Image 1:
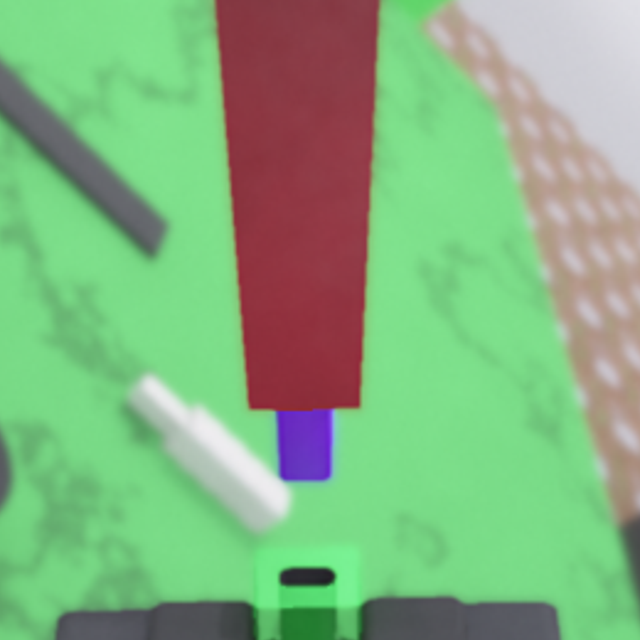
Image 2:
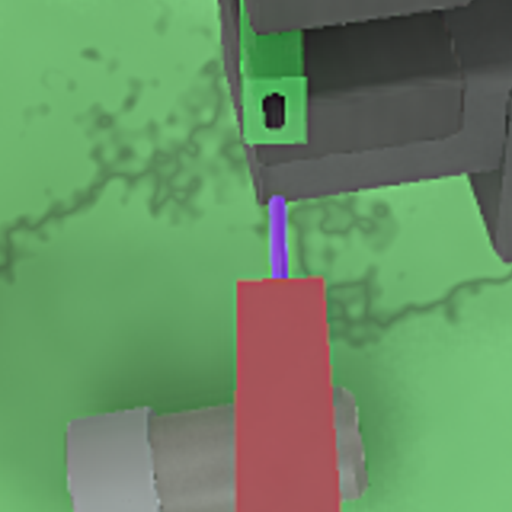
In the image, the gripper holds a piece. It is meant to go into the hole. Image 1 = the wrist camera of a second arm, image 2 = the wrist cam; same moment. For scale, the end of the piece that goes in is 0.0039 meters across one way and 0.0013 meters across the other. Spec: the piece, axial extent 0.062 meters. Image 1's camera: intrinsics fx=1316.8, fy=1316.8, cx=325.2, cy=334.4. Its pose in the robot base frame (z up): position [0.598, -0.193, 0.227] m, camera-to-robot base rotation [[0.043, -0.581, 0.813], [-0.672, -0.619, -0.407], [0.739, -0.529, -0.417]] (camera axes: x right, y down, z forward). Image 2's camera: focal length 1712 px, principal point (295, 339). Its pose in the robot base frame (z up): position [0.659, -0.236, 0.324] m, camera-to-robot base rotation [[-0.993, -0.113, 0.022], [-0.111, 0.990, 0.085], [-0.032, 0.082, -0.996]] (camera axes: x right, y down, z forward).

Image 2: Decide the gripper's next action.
It's lined up and straight, so guide it straight in.
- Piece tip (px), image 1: (305, 475)
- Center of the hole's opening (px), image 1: (307, 576)
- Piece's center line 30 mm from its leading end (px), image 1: (299, 99)
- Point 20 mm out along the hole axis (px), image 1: (304, 387)
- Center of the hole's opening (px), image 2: (274, 111)
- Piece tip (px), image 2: (277, 211)
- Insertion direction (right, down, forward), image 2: [-0.03, -0.79, 0.61]
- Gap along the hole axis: 11 mm
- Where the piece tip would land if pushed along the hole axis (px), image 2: (274, 111)
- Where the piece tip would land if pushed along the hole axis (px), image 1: (307, 576)
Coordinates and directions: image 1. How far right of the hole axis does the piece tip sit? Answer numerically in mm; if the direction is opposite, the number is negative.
0
